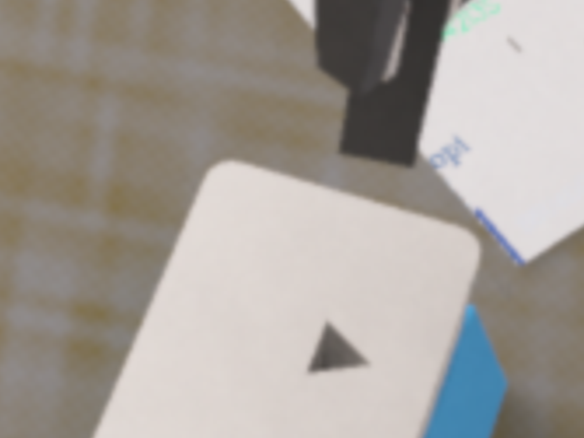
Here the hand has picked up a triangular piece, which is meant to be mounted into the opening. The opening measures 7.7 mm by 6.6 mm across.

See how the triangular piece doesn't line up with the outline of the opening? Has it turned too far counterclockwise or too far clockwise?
clockwise
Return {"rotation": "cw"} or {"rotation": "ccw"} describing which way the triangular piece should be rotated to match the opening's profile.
{"rotation": "ccw"}
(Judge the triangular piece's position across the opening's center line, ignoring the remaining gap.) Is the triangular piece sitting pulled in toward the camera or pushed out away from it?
Pushed out away from the camera, 2.2 mm.
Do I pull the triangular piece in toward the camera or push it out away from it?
Pull it in toward the camera, 2.2 mm.
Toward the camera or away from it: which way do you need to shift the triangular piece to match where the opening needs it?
Toward
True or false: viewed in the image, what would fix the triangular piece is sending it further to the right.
False
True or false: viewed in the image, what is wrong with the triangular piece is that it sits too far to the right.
True
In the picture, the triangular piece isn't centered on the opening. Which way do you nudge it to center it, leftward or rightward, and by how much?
Leftward, 1.5 mm
